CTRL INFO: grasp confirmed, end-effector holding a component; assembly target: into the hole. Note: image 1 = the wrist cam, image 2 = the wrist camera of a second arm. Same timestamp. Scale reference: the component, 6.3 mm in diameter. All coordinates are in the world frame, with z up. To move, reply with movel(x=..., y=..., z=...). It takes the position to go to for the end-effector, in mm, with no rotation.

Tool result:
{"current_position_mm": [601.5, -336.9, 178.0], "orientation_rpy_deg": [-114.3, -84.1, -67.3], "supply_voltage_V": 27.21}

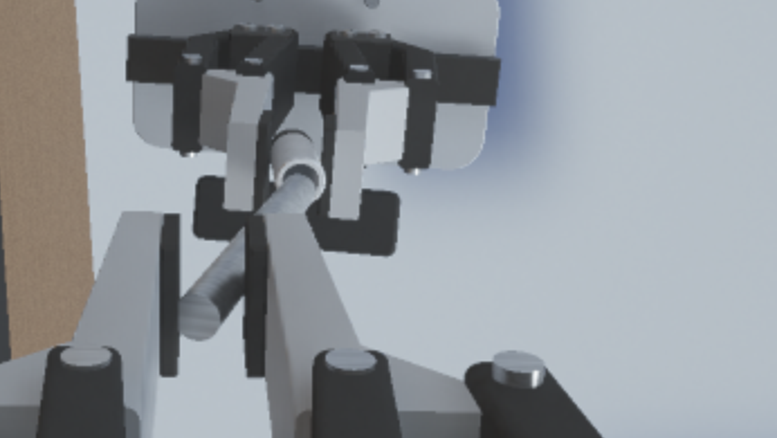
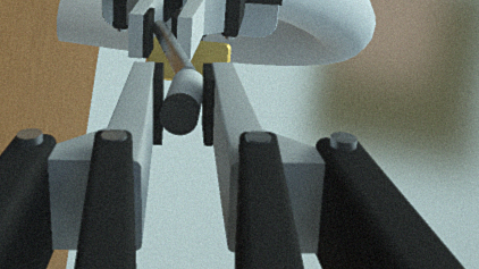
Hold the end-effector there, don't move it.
movel(x=601.5, y=-336.9, z=178.0)

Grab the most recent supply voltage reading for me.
27.21 V
